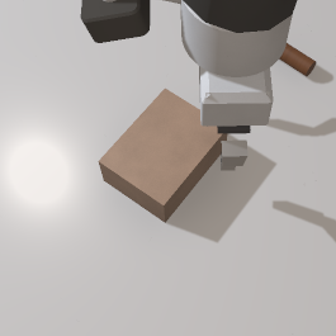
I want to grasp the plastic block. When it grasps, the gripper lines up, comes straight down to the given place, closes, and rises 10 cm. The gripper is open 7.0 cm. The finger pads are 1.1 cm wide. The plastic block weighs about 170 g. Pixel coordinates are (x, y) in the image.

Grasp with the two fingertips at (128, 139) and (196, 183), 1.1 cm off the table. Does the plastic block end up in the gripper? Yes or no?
Yes
